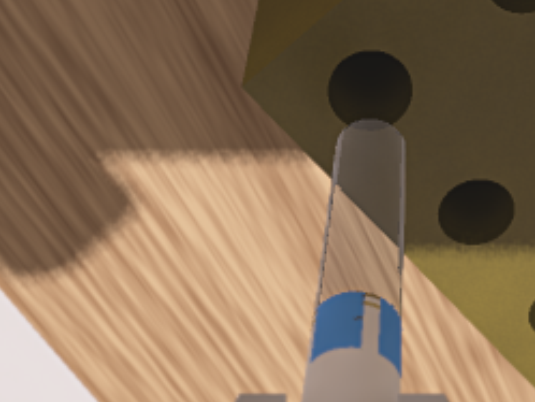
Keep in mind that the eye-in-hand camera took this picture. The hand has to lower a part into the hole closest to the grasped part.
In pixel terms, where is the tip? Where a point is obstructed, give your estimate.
(371, 148)

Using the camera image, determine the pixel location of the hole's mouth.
(370, 91)

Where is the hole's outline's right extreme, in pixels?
(412, 89)

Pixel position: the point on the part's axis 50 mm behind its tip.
(355, 351)

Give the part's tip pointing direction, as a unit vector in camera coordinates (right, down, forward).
[0.06, -0.70, 0.72]

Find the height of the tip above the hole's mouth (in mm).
11.2 mm

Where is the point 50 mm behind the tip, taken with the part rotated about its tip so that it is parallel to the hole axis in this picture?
(378, 345)

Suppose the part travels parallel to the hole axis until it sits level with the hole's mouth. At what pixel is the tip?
(369, 116)

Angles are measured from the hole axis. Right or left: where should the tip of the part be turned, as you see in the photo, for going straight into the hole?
left

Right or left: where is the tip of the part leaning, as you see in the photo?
right

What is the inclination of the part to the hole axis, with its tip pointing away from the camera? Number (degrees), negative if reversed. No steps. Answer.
-1

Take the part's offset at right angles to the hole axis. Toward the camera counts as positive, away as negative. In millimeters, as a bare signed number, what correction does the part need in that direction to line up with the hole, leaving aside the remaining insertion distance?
4.6

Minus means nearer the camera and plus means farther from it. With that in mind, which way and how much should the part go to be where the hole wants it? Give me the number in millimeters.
-4.6 mm
